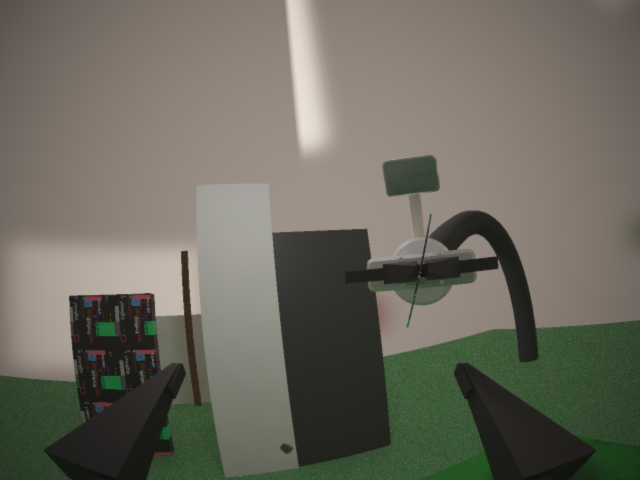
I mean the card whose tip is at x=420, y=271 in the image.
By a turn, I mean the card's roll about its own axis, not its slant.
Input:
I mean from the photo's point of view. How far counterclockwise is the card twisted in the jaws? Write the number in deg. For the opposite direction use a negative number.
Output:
-17

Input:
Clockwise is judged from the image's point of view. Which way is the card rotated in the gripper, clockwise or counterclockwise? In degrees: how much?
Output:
Clockwise, 17 degrees

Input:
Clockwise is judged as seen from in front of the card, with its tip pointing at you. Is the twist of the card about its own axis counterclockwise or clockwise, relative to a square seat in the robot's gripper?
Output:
Clockwise

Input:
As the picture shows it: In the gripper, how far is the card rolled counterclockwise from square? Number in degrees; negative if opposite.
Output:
-17

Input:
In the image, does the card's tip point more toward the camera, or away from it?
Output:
Toward
